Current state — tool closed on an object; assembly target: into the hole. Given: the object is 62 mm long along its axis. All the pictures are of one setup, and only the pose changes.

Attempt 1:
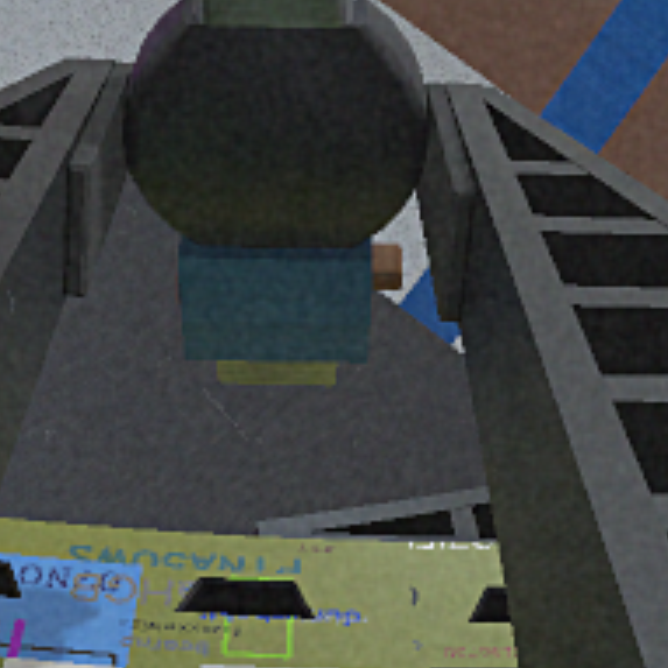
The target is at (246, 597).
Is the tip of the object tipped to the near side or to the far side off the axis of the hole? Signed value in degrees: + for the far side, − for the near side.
13.0
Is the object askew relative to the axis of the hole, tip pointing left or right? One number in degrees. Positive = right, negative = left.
2.1
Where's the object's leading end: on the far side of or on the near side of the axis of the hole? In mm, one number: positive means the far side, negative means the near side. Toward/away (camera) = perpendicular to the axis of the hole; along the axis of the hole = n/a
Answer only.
10

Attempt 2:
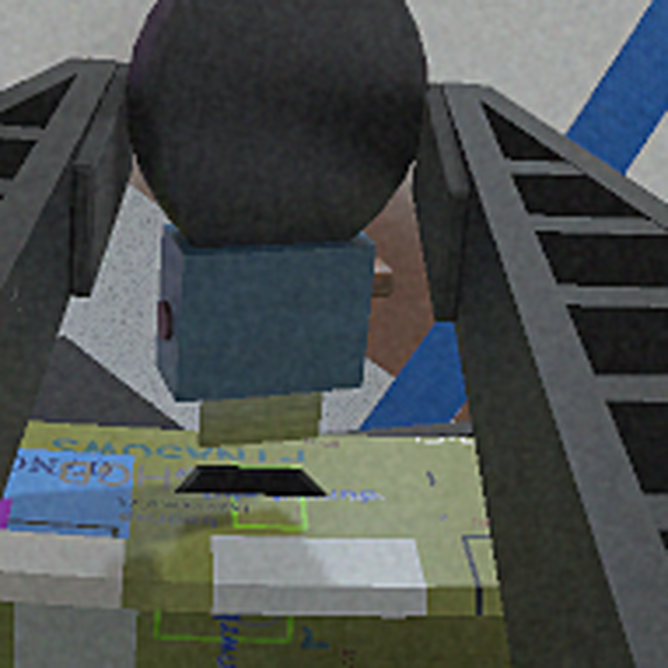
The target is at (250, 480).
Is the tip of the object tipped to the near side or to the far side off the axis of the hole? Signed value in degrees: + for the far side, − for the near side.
-0.4
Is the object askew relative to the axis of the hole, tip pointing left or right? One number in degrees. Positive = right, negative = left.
0.0
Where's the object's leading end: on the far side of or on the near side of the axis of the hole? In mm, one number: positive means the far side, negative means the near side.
0

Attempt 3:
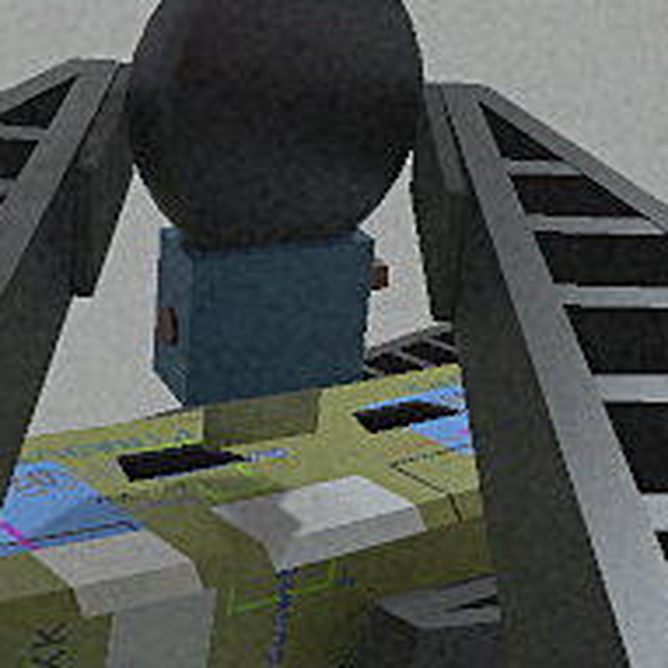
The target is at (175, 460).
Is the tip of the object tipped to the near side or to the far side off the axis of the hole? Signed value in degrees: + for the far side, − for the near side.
7.2
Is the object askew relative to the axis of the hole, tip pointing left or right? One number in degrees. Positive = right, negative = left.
3.2
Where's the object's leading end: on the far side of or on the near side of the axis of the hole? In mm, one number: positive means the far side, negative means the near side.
0

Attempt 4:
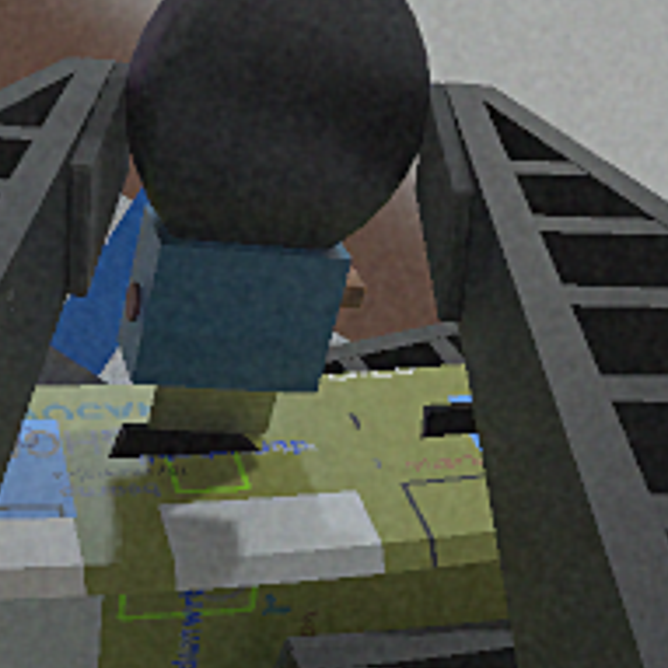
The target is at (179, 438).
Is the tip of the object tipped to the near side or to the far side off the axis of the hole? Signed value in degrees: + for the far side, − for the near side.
-3.1
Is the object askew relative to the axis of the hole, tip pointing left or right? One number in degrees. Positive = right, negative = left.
-6.8
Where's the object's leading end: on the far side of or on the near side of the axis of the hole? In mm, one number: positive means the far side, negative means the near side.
2

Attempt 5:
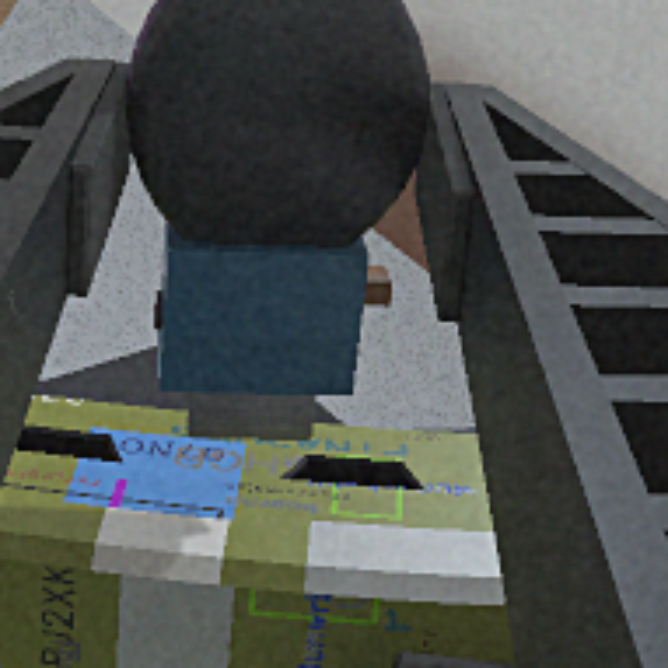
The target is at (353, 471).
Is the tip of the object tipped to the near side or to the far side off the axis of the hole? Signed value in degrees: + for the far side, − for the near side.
1.0
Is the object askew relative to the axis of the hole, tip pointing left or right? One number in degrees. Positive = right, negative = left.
-0.9
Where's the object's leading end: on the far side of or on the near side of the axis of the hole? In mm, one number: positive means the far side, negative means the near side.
-9

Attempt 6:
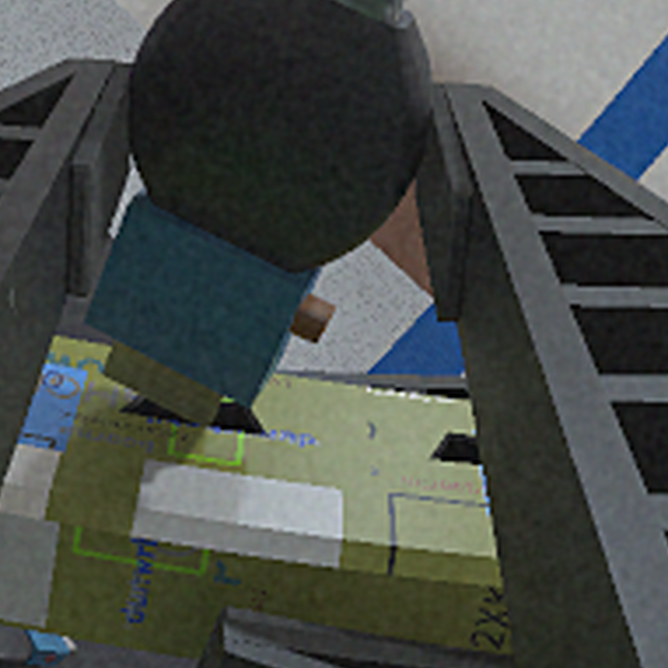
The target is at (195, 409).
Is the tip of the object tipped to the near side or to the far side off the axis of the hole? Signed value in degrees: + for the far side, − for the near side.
6.4
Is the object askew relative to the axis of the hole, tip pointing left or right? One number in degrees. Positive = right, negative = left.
-10.5
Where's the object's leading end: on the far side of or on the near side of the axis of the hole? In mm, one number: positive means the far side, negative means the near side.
0

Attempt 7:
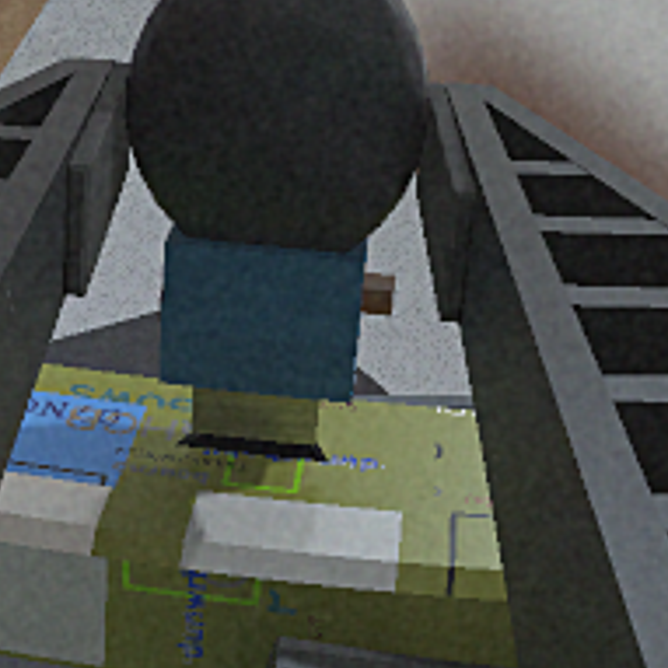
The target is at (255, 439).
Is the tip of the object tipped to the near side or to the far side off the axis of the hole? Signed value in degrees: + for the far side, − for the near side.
-0.2
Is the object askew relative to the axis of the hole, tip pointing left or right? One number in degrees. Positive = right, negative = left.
0.1
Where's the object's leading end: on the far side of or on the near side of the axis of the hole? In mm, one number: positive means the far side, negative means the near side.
0

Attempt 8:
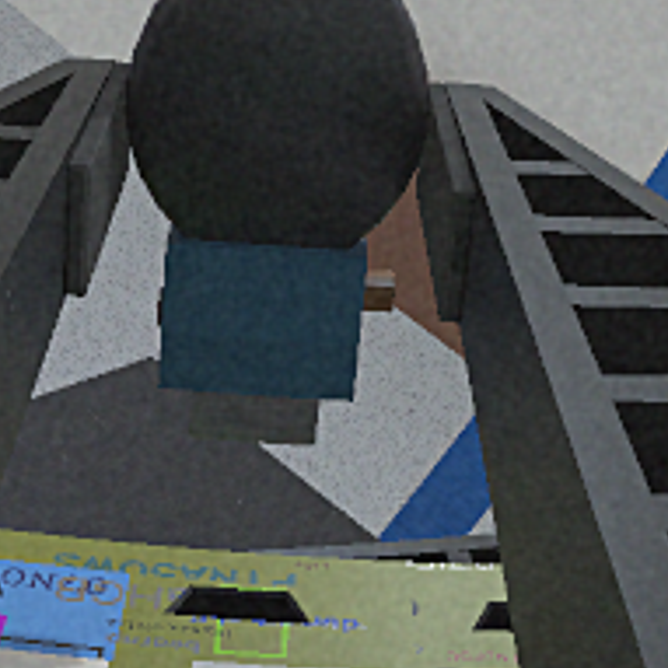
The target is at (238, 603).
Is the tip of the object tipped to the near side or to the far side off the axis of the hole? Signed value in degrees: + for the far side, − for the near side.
0.0
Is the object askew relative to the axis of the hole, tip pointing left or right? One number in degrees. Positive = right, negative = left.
0.0
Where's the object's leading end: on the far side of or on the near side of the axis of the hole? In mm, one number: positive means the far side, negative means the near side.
0
